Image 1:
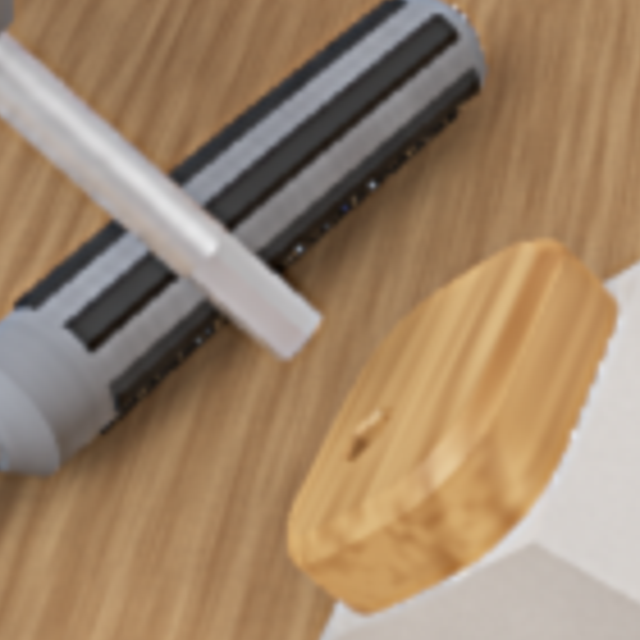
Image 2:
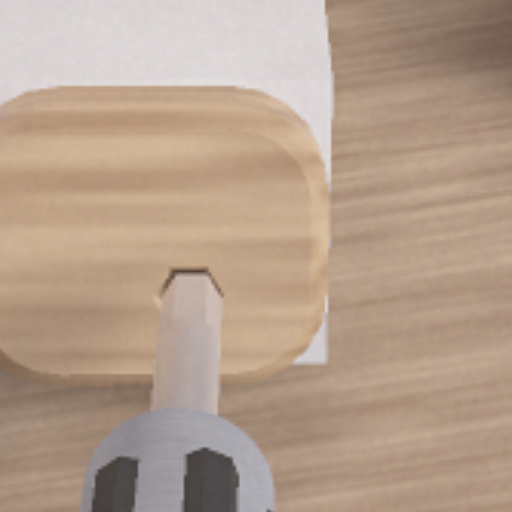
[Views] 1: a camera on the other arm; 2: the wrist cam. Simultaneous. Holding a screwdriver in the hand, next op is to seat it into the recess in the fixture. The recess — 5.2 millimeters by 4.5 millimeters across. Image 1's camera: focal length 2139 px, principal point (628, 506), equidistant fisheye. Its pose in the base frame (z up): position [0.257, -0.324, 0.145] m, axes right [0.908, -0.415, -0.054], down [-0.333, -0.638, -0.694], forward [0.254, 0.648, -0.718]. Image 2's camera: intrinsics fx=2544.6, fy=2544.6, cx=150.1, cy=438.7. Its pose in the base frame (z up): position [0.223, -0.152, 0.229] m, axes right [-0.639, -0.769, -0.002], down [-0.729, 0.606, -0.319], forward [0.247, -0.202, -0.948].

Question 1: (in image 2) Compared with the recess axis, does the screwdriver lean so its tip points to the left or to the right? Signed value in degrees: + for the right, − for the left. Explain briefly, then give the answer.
Tip at (191, 297)
30 mm back along its center line: (180, 460)
If it were straight, that would be at (198, 438)
The difference has a component of 18.6 px to the left
At about 14.46 px/mm, that's 18.6 / 14.46 = 1.3 mm
Its rear end leans asin(1.3 / 30) = 2° that way, so its tip points to the right
Answer: 2
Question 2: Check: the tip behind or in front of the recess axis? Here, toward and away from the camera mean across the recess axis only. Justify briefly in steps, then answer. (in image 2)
Image 2: tip at (191, 297), recess at (188, 296)
Image 1: tip at (303, 341), recess at (366, 433)
Let g be the gap along the axis, d the offset away from image 2's camera, and s the offset to the right in image 2
s ≈ 0.3 mm
In image 2 it looks 0.1 mm out along the axis: 0.32 g + 0.95 d = 0.1
In image 1 it looks 8.2 mm out along the axis: 0.96 g + 0.21 d - 0.21 s = 8.2
Solving: g = 9.3 mm, d = -3.0 mm
Answer: in front
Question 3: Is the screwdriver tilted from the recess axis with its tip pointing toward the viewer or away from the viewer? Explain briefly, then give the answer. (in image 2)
Tip at (191, 297)
30 mm back along its center line: (180, 460)
If it were straight, that would be at (198, 438)
The difference has a component of 21.6 px away from the viewer
At about 13.37 px/mm, that's 21.6 / 13.37 = 1.6 mm
Its rear end leans asin(1.6 / 30) = 3° that way, so its tip points toward the viewer
Answer: toward
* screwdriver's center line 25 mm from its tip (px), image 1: (55, 121)
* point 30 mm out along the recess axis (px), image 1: (80, 176)
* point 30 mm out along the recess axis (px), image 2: (193, 429)
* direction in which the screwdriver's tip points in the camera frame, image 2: [0.04, -0.43, 0.90]
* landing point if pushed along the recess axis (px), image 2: (190, 261)
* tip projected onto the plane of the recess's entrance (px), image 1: (390, 420)
